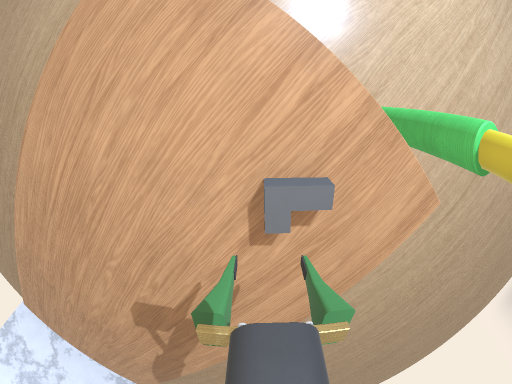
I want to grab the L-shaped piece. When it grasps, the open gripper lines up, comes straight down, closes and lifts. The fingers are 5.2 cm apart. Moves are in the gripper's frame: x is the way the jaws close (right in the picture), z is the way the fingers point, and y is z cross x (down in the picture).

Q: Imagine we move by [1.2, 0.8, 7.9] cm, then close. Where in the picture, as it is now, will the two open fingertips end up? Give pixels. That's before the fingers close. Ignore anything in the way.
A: [253, 221] and [299, 221]

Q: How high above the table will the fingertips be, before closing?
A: 1.6 cm

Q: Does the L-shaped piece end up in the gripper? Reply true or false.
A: true

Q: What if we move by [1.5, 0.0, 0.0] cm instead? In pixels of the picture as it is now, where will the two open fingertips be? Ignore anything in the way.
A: [256, 259] and [318, 258]

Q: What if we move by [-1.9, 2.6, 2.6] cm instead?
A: [221, 261] and [274, 262]

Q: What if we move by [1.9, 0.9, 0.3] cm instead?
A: [261, 266] and [320, 264]

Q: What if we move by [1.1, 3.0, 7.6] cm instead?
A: [252, 238] and [296, 238]
